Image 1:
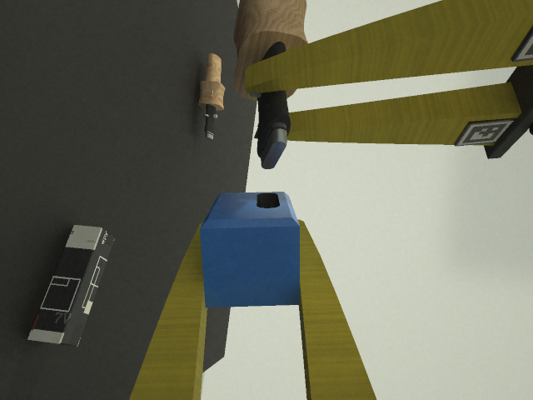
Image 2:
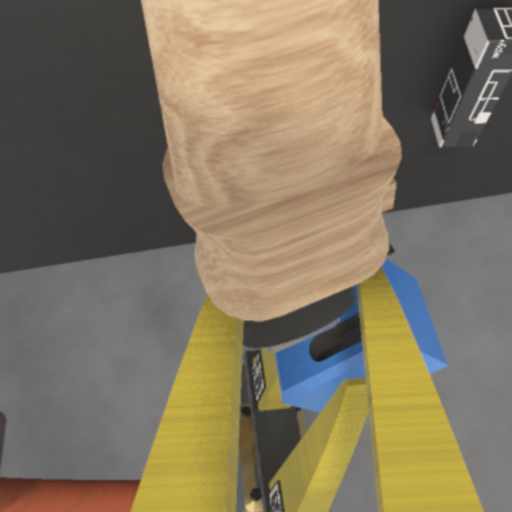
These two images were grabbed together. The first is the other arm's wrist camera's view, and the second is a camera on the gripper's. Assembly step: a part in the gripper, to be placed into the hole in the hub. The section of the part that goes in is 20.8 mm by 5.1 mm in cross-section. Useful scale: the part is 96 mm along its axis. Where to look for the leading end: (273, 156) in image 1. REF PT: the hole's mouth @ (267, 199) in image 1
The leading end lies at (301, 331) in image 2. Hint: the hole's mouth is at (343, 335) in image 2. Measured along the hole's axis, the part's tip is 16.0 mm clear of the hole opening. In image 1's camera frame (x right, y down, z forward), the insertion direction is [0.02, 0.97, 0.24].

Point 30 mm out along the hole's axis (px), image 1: (265, 115)
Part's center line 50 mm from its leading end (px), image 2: (288, 205)
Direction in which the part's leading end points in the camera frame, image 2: [0.02, 0.61, 0.79]
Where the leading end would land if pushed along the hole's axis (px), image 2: (337, 346)
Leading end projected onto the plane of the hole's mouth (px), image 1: (274, 201)
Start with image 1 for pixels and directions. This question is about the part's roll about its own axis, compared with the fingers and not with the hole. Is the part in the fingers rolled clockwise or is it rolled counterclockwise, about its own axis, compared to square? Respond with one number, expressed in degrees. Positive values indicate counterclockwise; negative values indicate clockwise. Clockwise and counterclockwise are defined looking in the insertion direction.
23
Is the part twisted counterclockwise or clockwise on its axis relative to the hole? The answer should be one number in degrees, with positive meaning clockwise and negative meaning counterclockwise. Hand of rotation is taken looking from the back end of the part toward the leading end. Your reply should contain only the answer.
-14
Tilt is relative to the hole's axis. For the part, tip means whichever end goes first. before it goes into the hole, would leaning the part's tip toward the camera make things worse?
yes
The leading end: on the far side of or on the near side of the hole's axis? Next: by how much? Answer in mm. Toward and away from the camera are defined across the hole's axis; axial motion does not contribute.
Near side, 2 mm
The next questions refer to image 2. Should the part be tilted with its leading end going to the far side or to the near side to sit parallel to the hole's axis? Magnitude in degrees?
Near side, 28°
